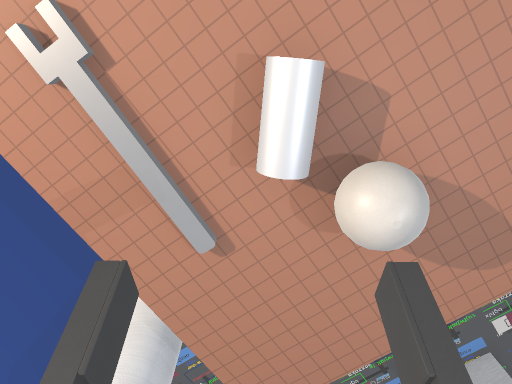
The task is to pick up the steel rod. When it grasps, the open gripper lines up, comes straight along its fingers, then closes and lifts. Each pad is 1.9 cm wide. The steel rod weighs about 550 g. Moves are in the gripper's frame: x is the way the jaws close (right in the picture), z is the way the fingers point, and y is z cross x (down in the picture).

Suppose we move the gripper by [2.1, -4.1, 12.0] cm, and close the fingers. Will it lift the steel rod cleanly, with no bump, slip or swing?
No
